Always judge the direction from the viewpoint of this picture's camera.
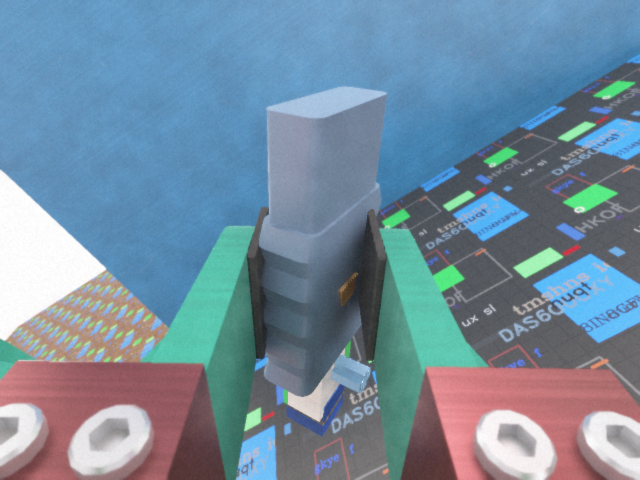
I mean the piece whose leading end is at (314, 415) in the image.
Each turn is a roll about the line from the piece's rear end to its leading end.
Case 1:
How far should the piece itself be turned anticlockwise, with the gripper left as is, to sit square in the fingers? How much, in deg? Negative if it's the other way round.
29.9
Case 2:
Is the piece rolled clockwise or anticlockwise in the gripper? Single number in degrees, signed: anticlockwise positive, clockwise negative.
-29.9
